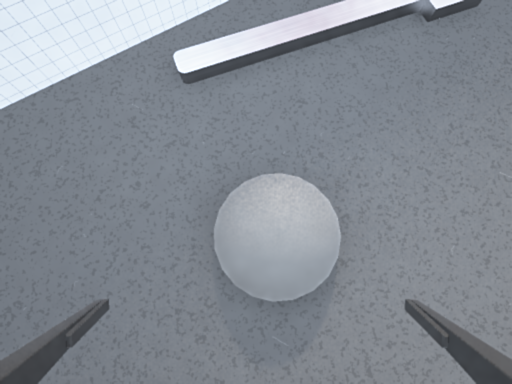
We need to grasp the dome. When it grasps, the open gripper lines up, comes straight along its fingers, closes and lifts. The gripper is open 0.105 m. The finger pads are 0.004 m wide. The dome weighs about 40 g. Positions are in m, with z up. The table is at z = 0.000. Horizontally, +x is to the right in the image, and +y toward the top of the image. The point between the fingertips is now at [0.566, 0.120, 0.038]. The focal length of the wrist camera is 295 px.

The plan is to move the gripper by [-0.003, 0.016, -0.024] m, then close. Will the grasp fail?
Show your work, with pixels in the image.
Open fingertips: [134, 264] and [367, 264]
Their height above the table: 0.014 m
Way in: clear.
The fingers overlap it by 0.011 m from their tips.
They meet a corner or a slope.
That's too steep for friction to hold.
Answer: Yes.
